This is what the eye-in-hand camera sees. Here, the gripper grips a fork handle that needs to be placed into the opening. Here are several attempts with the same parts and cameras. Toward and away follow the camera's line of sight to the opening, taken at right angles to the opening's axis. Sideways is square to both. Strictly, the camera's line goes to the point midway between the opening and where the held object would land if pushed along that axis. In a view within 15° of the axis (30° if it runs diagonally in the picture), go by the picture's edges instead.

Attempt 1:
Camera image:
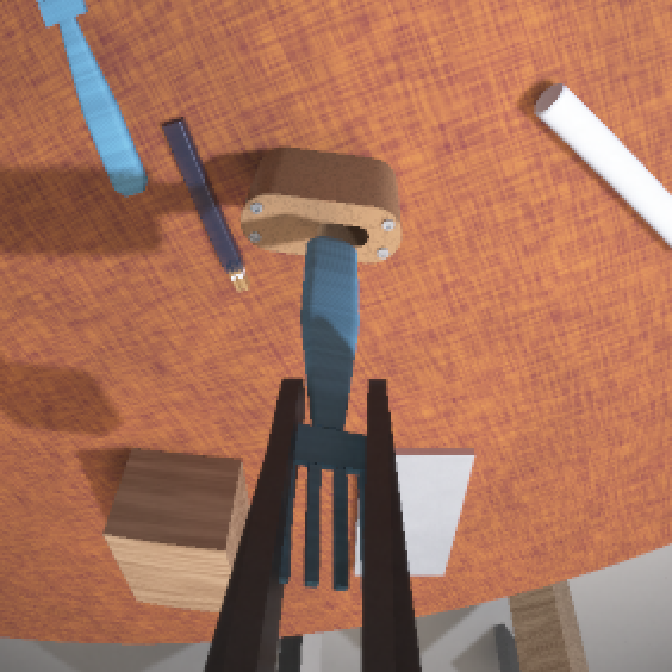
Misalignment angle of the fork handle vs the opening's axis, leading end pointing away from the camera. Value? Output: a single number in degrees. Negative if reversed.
-2
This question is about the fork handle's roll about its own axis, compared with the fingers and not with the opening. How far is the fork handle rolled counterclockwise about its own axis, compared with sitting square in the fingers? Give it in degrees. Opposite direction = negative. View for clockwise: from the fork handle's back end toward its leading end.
-18
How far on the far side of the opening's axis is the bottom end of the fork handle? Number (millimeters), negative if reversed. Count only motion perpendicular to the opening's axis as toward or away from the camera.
-5.0
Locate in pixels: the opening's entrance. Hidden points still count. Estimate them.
[342, 234]

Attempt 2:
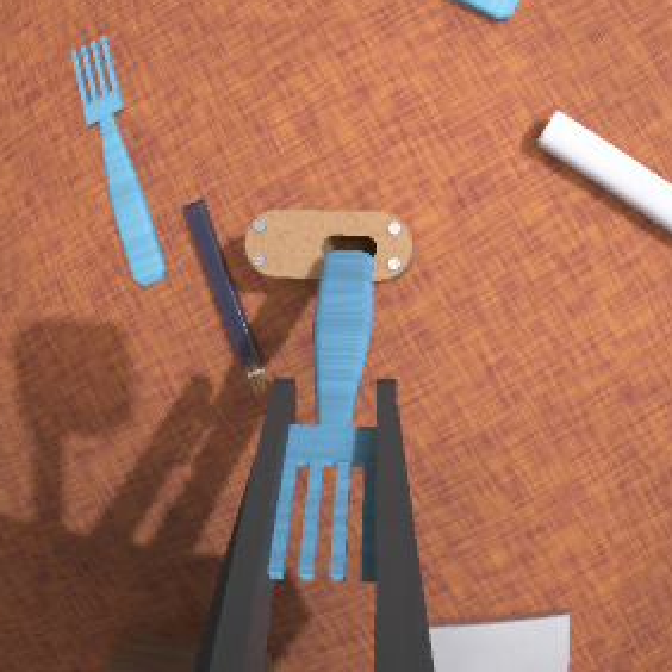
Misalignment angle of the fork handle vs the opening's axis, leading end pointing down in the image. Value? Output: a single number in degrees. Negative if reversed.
-33
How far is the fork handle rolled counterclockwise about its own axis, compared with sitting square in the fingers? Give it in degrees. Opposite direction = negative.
0
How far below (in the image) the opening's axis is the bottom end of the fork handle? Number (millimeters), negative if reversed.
2.3
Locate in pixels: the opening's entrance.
[349, 247]

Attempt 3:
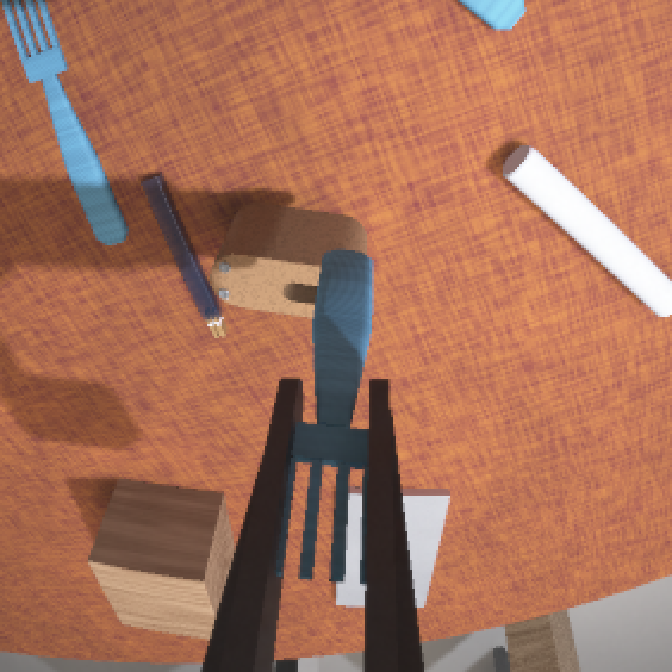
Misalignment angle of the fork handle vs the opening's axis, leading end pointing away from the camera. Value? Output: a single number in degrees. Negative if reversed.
0
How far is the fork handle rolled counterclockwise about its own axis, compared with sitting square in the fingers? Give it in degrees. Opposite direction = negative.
-8
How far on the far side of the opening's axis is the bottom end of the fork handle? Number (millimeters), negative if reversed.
-23.6
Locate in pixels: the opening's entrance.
[307, 294]

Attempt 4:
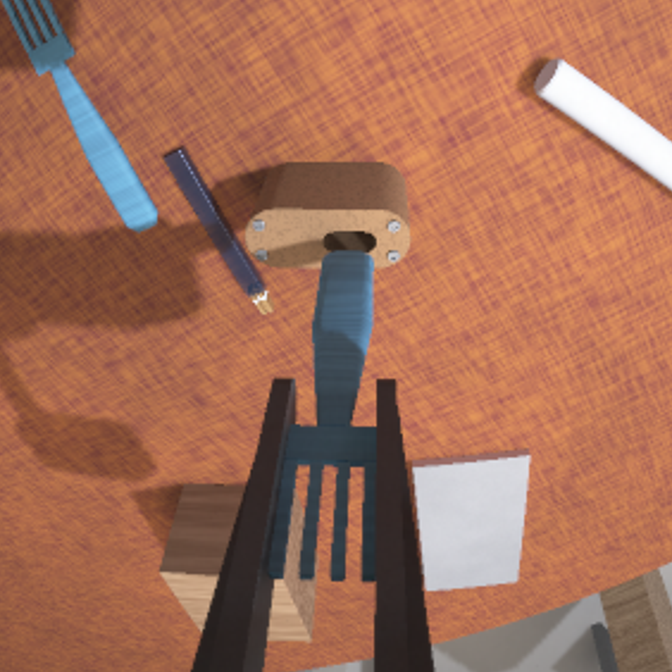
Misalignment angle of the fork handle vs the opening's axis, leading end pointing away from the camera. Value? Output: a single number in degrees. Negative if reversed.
0
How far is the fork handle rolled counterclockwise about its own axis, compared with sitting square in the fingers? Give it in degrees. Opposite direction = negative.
0
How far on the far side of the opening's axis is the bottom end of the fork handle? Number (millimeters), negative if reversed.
0.0
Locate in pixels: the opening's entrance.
[349, 242]

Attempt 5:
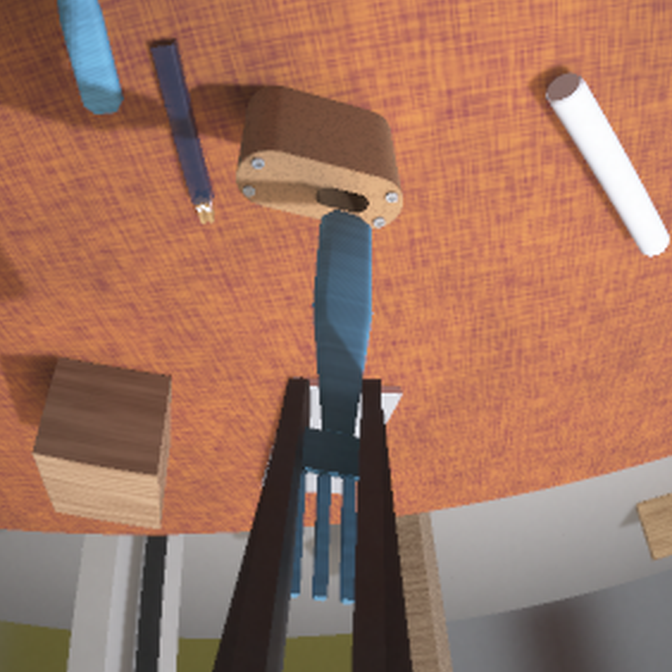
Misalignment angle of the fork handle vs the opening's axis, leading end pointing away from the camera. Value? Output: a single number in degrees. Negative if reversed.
1
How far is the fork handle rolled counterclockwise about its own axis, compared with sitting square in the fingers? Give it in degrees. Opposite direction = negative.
-22
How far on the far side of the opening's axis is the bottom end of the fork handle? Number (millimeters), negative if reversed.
-2.4
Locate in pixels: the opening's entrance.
[342, 200]

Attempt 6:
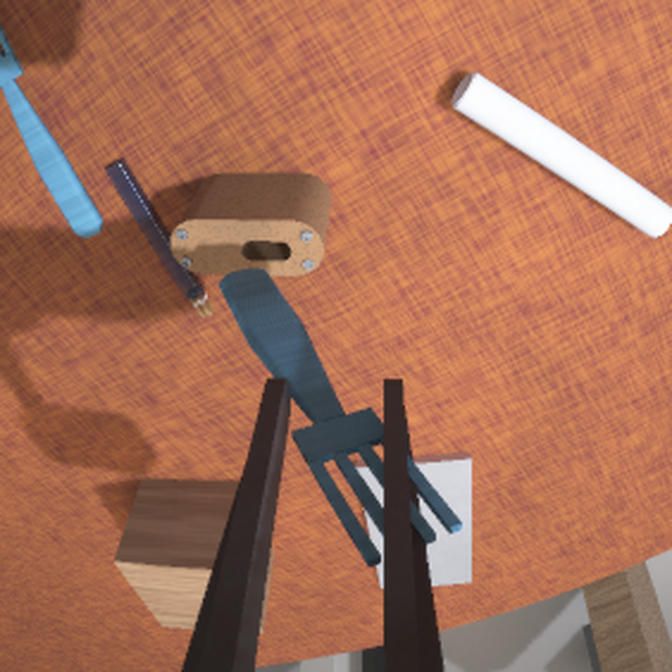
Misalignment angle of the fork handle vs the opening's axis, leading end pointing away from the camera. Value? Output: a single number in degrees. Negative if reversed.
14
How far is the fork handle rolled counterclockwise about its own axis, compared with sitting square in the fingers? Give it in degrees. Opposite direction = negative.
1
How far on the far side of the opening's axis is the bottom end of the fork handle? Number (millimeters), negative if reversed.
-1.5
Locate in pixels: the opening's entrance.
[266, 251]

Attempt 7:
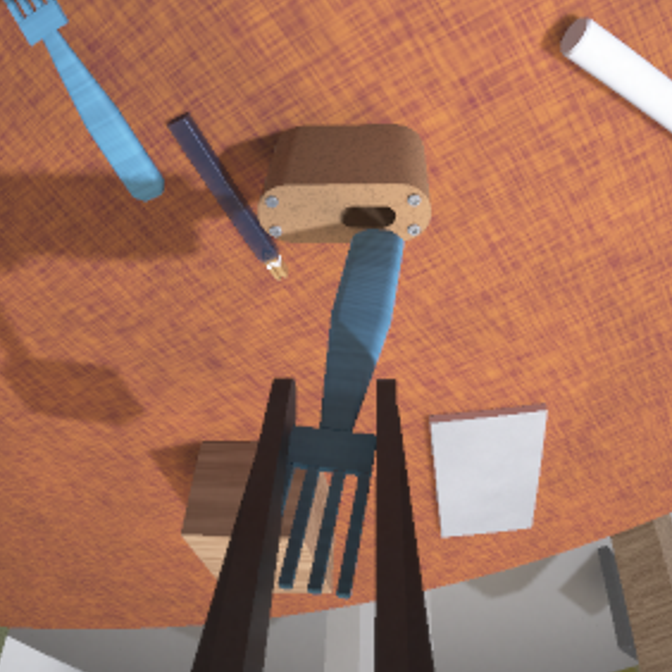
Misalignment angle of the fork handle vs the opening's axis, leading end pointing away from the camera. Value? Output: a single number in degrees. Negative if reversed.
0
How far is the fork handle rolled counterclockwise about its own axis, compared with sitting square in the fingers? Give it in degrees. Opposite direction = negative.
0
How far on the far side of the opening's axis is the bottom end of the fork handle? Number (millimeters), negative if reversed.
3.2
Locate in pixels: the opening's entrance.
[367, 216]
